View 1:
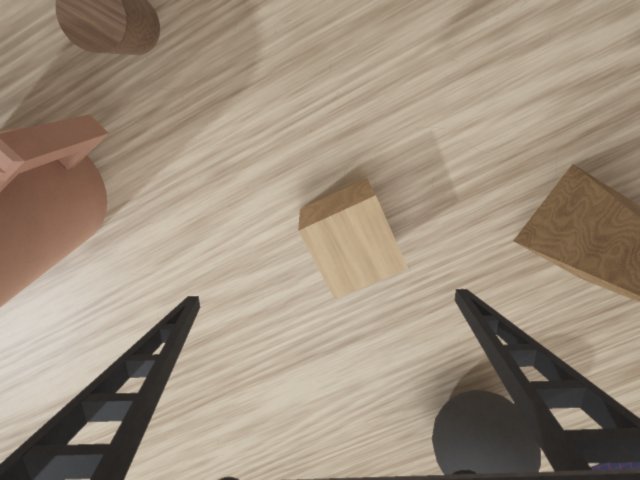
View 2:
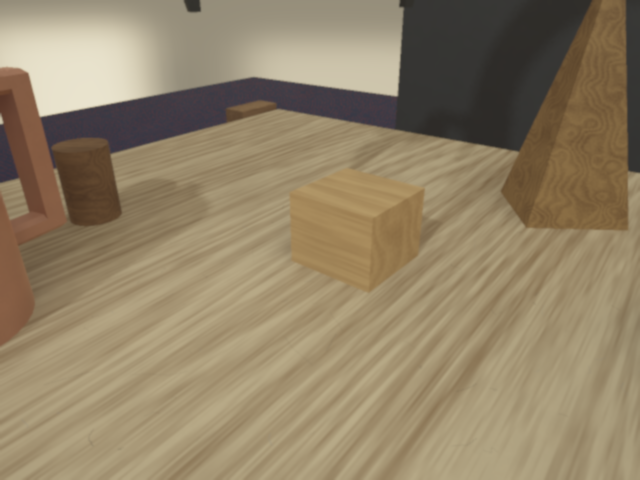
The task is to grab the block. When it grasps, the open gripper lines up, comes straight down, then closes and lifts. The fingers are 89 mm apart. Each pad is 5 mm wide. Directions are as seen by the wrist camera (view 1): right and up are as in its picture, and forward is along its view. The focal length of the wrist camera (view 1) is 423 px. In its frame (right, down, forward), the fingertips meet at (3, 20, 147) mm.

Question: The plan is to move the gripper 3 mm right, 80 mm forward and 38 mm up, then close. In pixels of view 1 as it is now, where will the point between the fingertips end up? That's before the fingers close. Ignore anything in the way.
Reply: (329, 207)

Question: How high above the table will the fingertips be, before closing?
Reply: 23 mm

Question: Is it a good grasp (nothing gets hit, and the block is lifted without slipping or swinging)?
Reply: No.

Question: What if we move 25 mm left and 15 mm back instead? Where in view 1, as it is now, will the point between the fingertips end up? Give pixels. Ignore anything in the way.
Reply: (247, 304)
